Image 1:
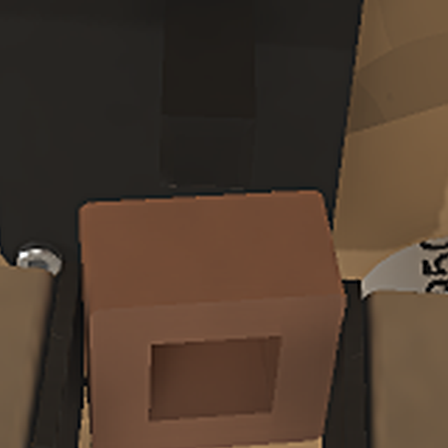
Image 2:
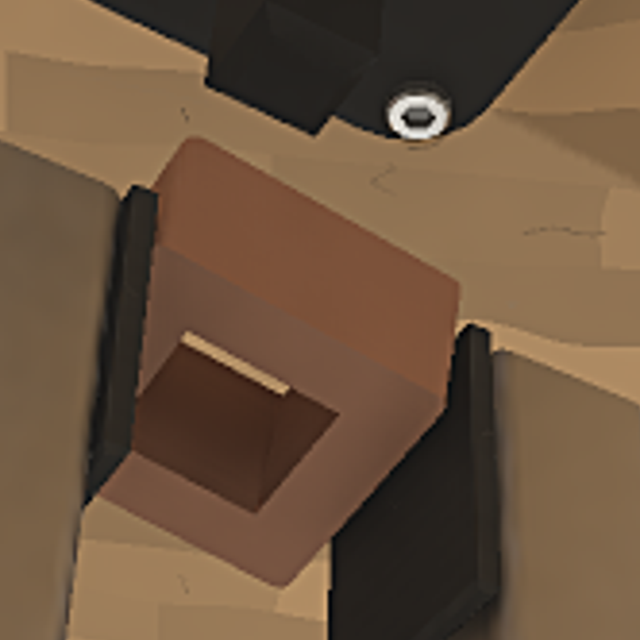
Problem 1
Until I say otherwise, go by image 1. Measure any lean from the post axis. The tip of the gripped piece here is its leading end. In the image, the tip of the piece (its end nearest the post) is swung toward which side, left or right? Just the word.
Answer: left
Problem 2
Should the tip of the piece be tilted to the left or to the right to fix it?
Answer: The tip should be tilted to the right.
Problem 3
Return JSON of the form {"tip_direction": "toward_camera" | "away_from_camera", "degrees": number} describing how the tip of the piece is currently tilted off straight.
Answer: {"tip_direction": "toward_camera", "degrees": 4}
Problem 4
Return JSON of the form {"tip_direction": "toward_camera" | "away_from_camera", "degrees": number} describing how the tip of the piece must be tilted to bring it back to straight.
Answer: {"tip_direction": "away_from_camera", "degrees": 4}
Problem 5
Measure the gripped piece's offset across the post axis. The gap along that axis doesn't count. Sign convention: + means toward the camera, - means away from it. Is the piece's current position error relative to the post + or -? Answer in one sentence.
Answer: The error is +.
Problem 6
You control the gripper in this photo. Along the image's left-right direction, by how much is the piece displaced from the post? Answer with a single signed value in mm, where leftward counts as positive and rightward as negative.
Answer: +0.8 mm
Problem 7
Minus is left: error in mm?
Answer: -0.8 mm
